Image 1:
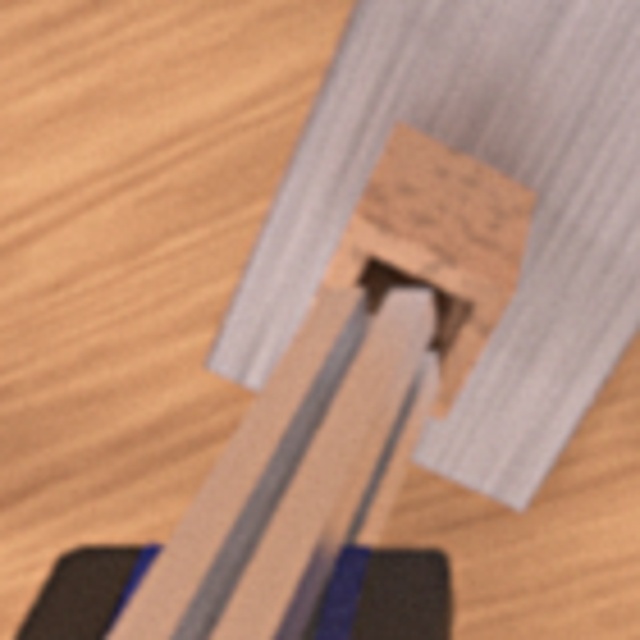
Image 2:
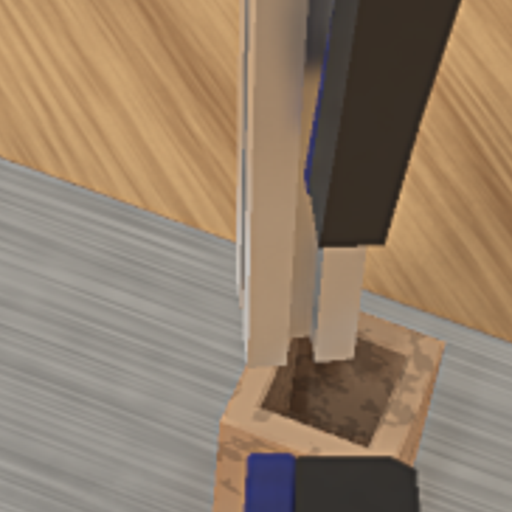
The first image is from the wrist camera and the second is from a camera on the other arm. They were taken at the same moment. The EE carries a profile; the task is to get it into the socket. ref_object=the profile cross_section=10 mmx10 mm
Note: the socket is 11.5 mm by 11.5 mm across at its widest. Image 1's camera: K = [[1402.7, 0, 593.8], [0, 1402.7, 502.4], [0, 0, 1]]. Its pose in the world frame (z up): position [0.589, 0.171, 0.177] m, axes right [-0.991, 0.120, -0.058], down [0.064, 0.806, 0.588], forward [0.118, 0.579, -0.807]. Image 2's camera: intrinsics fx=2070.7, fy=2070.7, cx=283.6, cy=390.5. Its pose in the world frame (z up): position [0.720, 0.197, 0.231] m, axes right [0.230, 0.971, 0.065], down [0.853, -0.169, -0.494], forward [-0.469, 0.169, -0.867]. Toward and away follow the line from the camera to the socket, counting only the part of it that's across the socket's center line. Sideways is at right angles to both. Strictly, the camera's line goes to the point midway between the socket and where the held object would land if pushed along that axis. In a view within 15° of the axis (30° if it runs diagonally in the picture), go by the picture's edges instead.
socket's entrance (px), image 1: (399, 324)
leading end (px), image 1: (382, 337)
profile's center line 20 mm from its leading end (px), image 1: (327, 448)
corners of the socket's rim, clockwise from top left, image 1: (369, 255), (474, 305), (428, 390), (327, 343)
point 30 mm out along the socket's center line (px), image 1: (339, 497)
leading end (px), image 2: (294, 317)
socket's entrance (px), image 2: (334, 379)
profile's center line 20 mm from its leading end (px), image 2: (301, 204)
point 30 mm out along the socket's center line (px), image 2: (364, 207)
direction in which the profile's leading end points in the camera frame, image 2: [-0.03, 0.45, 0.89]
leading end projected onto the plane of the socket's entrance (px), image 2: (286, 376)
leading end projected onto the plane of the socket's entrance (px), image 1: (403, 282)

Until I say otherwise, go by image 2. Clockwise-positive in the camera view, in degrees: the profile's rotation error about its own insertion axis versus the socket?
-28°

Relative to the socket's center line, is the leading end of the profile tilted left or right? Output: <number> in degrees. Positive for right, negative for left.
2

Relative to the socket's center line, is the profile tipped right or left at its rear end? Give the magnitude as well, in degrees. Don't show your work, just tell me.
2 degrees left

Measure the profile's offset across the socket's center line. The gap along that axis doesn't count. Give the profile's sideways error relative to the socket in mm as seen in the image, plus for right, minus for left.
-4.8 mm

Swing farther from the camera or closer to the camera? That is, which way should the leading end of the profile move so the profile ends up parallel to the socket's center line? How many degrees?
3 degrees closer

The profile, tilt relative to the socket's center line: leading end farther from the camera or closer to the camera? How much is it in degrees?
3 degrees farther

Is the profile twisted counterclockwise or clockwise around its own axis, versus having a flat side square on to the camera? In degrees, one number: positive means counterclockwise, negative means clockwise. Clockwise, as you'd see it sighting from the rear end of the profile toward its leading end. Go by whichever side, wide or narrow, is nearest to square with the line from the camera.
10
